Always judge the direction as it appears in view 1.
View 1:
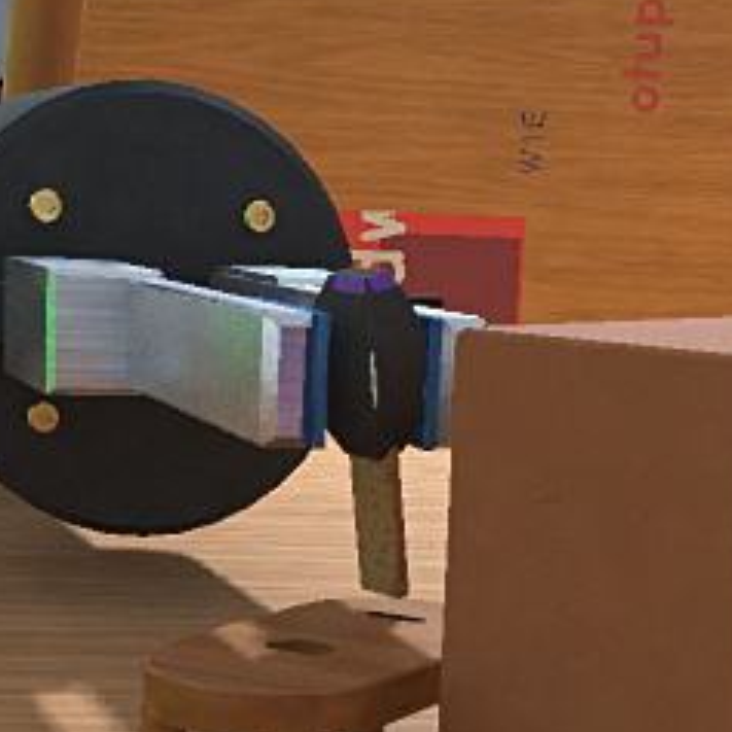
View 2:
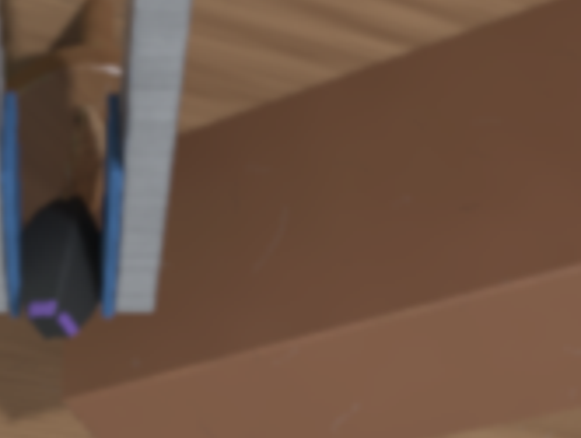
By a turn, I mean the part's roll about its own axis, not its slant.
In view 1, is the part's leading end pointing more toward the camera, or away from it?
Away
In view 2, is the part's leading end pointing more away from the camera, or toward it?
Away
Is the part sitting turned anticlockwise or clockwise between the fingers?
Anticlockwise
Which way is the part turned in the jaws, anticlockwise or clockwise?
Anticlockwise
